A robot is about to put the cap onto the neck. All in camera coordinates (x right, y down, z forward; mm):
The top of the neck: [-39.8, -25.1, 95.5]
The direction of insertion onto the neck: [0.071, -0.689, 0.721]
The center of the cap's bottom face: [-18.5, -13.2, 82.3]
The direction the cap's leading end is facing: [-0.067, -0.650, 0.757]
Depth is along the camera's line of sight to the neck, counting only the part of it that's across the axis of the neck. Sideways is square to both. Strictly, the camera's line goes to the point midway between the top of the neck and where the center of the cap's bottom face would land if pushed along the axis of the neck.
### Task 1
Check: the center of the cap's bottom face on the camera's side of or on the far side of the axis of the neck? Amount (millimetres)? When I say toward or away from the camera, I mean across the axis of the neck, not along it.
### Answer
camera's side, 13.7 mm

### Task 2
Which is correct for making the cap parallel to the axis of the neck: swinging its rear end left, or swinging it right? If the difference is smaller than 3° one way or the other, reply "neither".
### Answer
left

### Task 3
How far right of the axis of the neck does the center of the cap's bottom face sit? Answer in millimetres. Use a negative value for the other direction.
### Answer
17.9

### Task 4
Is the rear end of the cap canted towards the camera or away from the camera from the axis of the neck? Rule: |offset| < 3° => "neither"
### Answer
towards
